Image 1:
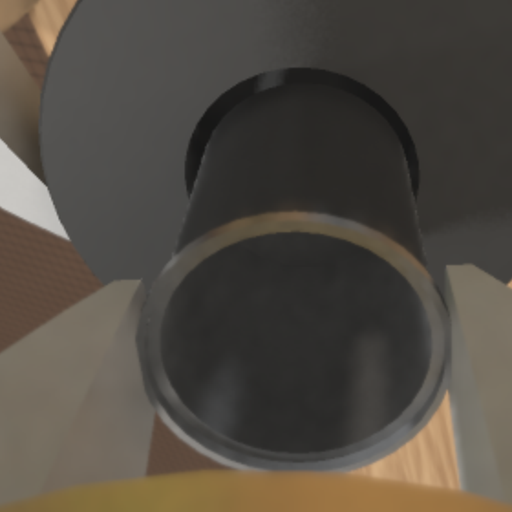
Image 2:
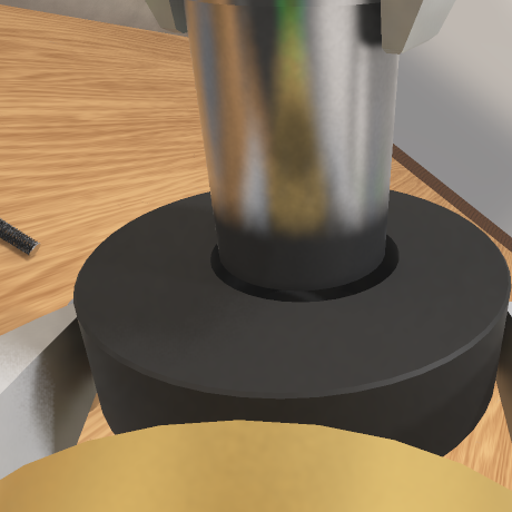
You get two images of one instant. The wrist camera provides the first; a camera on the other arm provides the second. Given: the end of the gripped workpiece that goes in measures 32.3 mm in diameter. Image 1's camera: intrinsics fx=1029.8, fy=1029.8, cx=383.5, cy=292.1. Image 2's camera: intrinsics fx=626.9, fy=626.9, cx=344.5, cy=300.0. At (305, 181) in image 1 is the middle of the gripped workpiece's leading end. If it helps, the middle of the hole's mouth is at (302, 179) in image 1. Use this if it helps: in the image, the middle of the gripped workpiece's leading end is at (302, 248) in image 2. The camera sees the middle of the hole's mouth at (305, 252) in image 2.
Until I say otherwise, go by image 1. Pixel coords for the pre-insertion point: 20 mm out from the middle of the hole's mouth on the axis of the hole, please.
(299, 242)

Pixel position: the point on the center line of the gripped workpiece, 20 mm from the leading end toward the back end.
(302, 244)

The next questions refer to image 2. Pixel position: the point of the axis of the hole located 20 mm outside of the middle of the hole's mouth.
(302, 153)

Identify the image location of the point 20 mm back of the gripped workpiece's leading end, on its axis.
(299, 148)

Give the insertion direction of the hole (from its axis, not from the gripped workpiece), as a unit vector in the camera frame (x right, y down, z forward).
[-0.01, 0.85, 0.53]

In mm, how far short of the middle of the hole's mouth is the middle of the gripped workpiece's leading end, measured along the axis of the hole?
1 mm

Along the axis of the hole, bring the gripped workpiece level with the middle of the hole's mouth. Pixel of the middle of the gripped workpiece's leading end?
(302, 252)

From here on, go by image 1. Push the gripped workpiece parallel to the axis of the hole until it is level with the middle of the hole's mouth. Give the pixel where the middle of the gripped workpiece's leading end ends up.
(305, 178)

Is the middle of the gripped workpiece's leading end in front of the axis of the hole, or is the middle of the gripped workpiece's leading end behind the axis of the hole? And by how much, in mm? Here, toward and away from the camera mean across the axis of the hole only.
0 mm

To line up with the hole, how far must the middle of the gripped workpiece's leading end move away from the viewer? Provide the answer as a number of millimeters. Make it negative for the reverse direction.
0

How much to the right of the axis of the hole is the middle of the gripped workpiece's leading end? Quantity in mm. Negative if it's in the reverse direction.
0

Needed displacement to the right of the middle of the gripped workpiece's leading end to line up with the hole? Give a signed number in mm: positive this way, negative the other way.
0
